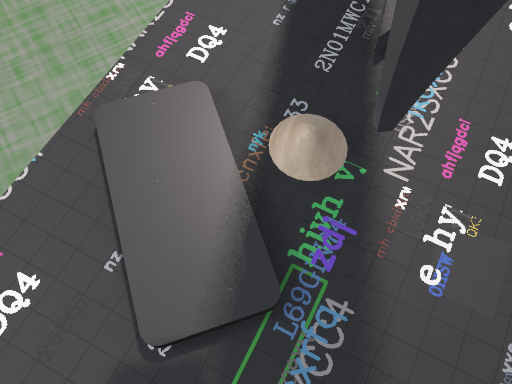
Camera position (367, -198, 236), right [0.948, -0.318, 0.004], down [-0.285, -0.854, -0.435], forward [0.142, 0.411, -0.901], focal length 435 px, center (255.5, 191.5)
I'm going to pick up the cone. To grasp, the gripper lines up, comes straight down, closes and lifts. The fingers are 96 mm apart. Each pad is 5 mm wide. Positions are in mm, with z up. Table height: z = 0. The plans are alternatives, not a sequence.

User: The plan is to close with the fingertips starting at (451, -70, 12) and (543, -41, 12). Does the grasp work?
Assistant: No

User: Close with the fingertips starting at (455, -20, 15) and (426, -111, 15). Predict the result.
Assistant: It slips out of the fingers as they lift.
